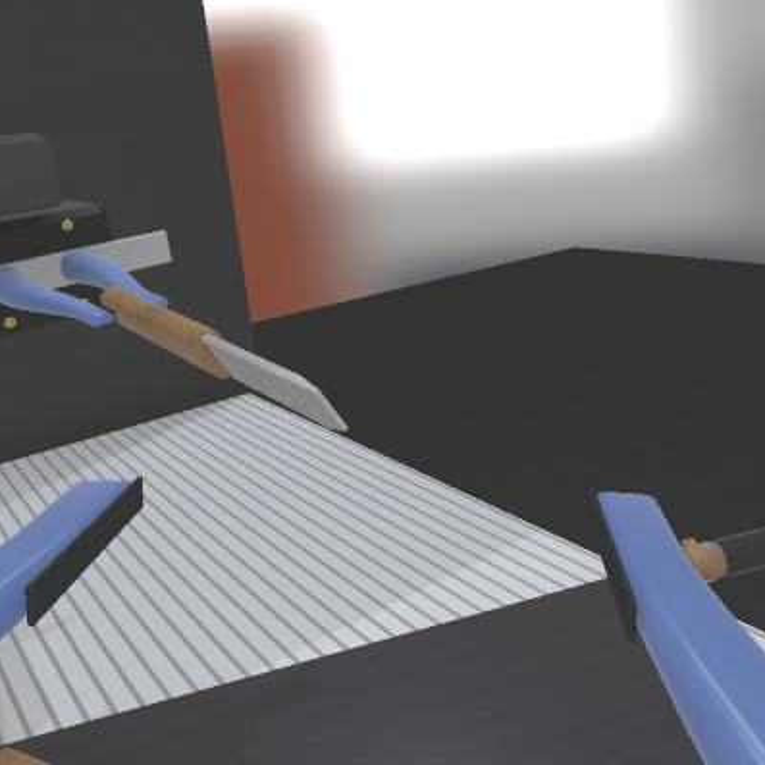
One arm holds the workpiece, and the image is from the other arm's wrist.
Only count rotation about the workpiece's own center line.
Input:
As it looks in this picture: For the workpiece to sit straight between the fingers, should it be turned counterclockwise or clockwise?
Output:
Clockwise
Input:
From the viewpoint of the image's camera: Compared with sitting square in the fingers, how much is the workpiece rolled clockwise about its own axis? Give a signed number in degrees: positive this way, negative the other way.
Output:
-27
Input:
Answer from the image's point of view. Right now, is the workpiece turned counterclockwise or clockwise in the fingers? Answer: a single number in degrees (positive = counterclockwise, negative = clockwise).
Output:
27
